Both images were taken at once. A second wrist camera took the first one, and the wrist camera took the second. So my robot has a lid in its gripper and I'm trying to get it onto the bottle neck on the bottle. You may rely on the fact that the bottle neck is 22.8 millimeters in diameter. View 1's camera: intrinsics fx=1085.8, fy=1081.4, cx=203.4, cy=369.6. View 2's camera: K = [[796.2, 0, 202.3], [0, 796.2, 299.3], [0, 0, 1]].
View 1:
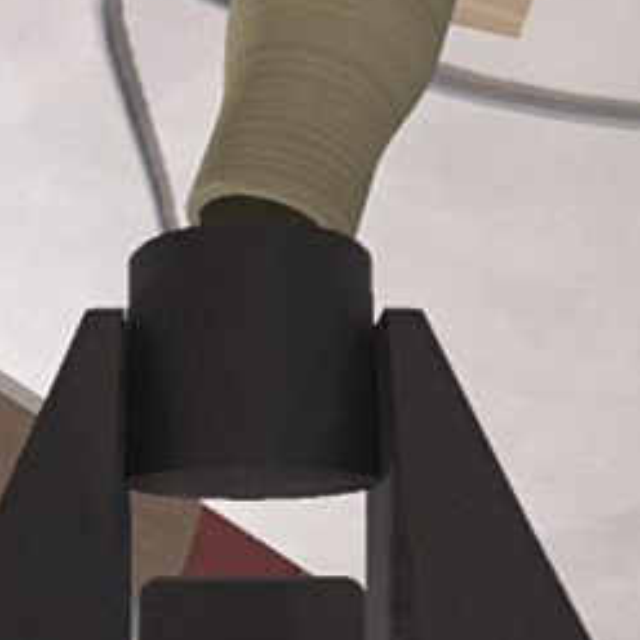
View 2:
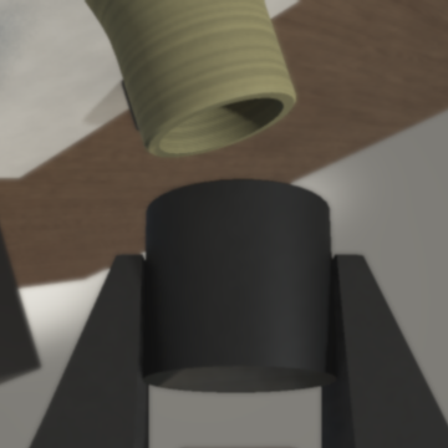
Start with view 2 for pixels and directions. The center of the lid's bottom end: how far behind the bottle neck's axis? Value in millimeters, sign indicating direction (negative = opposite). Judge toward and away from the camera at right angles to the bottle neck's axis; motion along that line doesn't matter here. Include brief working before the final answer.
View 2: leading end at (237, 213), bottle neck at (221, 127)
View 1: leading end at (249, 263), bottle neck at (265, 236)
Let g be the gap along the axis, d the offset away from view 2's camera, and s the offset to the right in view 2
s ≈ -1.7 mm
In view 2 it looks 13.3 mm out along the axis: 0.96 g + 0.28 d = 13.3
In view 1 it looks 3.7 mm out along the axis: 0.87 g - 0.47 d + 0.1 s = 3.7
Solving: g = 10.6 mm, d = 11.3 mm
Answer: 11.3
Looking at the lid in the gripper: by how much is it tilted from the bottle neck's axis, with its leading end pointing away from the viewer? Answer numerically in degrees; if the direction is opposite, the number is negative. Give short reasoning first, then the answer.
If it were straight, the lid would be seen about 80° from end-on
It's seen about 70° from end-on
Its tail end leans 80 - 70 = 10° toward the viewer, so its leading end points away from the viewer
Answer: 10
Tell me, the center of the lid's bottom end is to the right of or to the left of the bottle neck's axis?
left
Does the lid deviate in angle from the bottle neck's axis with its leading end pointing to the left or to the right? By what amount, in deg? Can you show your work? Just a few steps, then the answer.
Leading end at (237, 213)
20 mm back along its center line: (238, 338)
If it were straight, that would be at (277, 334)
The difference has a component of 36.8 px to the left
At about 6.56 px/mm, that's 36.8 / 6.56 = 5.6 mm
Its tail end leans asin(5.6 / 20) = 16° that way, so its leading end points to the right
Answer: right, 16°
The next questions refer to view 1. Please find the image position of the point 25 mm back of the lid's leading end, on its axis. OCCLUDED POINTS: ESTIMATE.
(251, 472)
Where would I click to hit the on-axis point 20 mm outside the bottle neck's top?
(220, 369)
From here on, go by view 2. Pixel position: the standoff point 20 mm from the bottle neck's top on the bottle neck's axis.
(264, 258)
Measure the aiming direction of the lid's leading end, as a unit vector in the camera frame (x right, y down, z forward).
[0.00, -0.97, 0.24]
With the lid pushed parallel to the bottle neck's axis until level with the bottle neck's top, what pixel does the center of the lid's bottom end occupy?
(217, 150)
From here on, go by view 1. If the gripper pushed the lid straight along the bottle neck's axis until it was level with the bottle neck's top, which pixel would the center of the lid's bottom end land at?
(274, 190)
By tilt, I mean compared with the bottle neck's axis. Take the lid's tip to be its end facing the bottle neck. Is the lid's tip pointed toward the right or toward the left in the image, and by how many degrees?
Toward the left, 18°
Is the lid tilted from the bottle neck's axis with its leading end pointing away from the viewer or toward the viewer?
toward
